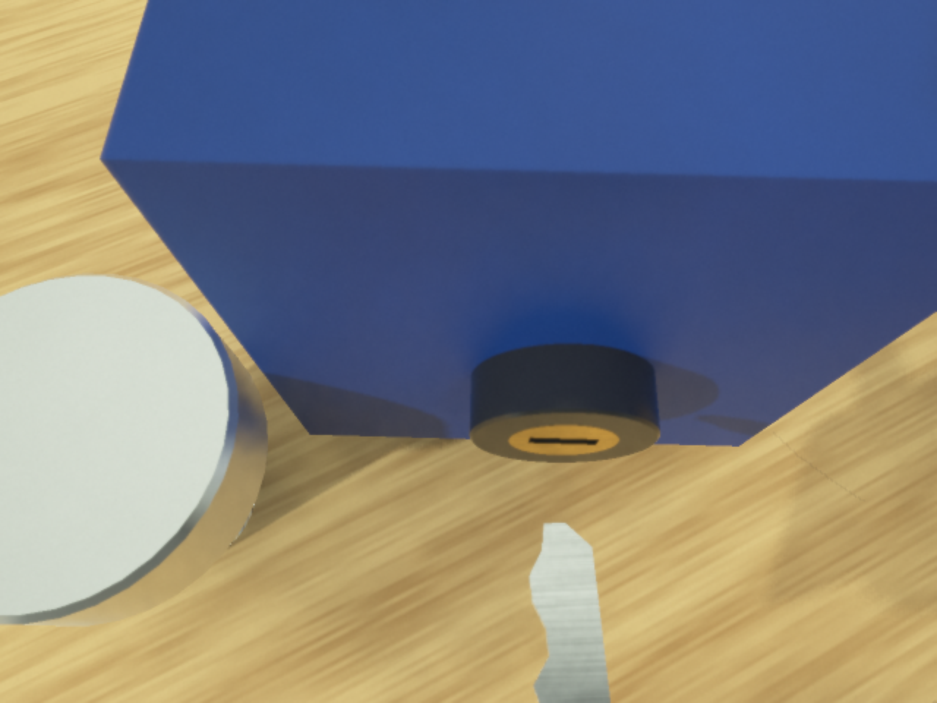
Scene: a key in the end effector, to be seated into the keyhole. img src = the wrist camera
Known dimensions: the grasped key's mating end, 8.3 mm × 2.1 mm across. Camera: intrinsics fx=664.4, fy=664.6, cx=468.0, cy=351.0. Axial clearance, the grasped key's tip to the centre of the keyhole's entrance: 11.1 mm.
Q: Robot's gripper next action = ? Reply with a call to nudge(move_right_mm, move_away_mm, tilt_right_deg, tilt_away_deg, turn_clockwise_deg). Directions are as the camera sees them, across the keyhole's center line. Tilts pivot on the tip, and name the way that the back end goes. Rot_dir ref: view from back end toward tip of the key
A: nudge(1.5, 2.1, -4, 3, 3)
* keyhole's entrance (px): (563, 440)
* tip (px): (553, 524)
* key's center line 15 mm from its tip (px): (566, 660)
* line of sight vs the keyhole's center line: 75°
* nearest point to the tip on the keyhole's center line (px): (566, 527)
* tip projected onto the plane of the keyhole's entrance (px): (551, 436)
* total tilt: 5°
